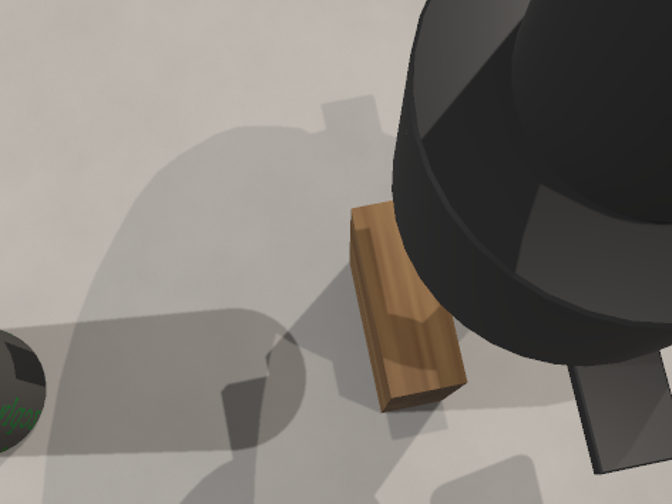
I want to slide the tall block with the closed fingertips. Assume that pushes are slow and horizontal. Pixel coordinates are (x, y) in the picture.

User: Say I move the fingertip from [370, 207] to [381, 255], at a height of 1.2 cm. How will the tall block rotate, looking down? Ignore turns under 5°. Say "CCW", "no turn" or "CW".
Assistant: no turn
